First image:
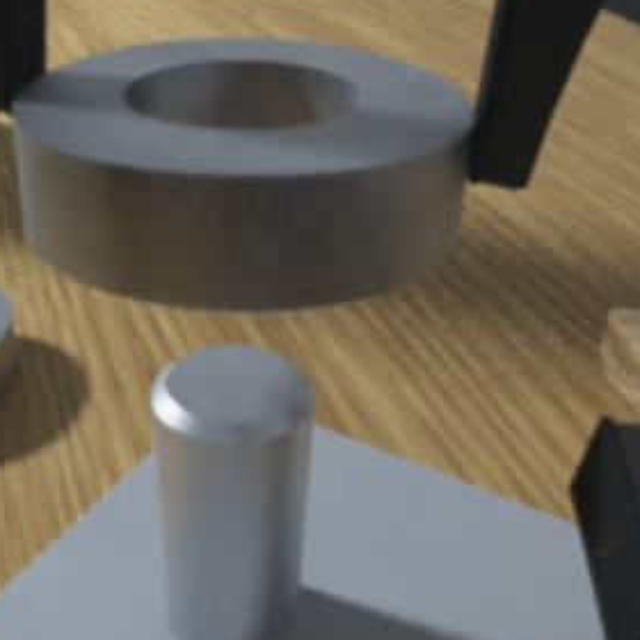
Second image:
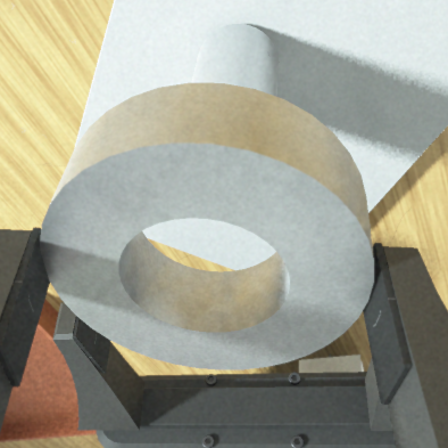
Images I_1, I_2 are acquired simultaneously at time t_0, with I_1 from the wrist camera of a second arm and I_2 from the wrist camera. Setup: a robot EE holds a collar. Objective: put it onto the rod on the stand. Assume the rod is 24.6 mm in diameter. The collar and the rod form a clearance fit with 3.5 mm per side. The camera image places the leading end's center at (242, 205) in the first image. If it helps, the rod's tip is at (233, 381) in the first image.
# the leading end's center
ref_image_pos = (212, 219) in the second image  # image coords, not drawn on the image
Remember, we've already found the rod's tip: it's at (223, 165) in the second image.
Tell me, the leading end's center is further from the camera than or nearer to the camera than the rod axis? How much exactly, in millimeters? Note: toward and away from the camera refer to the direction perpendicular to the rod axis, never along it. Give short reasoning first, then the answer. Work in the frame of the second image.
The second image: leading end at (212, 219), rod at (223, 165)
The first image: leading end at (242, 205), rod at (233, 381)
Let g be the gap along the axis, d the offset away from the second image's camera, and s the offset to the right in the second image
s ≈ -0.6 mm
In the second image it looks 10.9 mm out along the axis: 0.61 g + 0.79 d = 10.9
In the first image it looks 24.8 mm out along the axis: 0.82 g - 0.55 d - 0.14 s = 24.8
Solving: g = 26.0 mm, d = -6.2 mm
Answer: nearer, 6.2 mm
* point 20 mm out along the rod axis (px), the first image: (234, 261)
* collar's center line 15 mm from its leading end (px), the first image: (242, 103)
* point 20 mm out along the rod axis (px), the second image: (215, 222)
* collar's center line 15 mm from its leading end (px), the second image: (204, 274)
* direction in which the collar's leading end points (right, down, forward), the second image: [0.12, -0.76, 0.64]
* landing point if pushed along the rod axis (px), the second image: (223, 144)
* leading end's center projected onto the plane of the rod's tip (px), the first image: (239, 359)

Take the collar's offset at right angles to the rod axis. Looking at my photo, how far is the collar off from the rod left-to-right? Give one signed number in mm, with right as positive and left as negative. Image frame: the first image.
+0.9 mm

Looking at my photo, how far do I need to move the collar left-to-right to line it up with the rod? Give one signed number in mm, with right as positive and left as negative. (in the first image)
-0.9 mm
